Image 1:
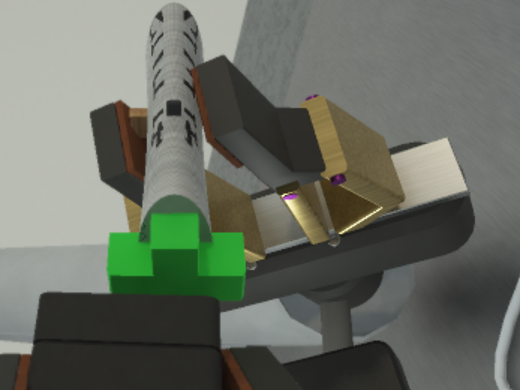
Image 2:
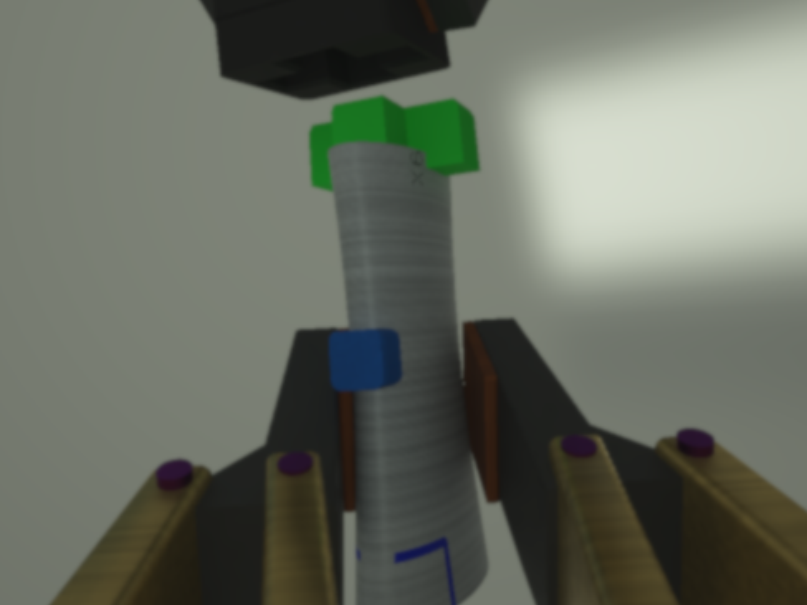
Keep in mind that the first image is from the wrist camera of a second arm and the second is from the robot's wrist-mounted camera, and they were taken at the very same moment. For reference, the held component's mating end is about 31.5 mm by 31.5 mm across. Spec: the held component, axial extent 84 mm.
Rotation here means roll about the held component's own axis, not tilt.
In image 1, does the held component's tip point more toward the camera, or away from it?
toward
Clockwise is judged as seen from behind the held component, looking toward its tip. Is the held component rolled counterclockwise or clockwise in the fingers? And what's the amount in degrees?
counterclockwise, 26°
